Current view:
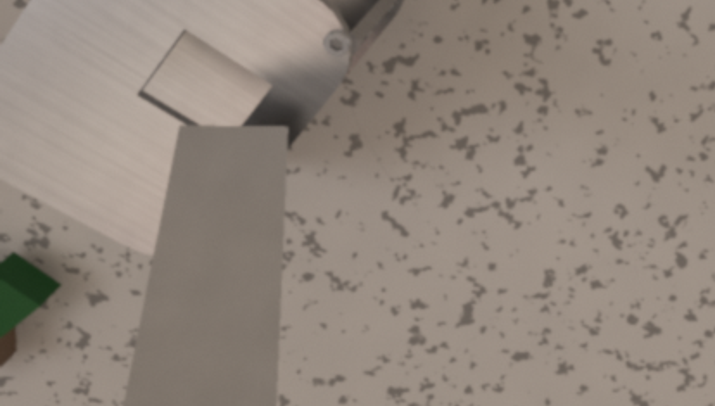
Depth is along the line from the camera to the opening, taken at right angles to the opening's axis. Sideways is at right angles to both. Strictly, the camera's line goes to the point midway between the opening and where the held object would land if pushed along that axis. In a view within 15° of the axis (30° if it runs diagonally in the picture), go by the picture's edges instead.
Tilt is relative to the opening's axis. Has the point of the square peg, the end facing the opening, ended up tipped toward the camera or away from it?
Away from it
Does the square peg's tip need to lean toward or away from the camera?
It needs to lean toward the camera.
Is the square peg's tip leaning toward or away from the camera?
It's leaning away from the camera.
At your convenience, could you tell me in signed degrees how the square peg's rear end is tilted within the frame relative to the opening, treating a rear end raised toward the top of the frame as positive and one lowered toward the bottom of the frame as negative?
-20°
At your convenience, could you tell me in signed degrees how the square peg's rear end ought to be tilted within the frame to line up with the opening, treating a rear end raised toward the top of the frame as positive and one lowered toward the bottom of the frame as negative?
+20°
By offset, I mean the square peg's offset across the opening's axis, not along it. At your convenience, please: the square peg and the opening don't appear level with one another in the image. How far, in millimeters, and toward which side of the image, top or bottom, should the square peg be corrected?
Toward the top, 14.2 mm
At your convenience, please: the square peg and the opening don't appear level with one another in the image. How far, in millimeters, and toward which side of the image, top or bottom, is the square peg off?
Toward the bottom, 14.2 mm
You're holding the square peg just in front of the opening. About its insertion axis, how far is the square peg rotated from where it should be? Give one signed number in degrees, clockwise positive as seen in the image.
-28°
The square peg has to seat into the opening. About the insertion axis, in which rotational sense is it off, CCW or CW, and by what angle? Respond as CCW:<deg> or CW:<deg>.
CCW:28
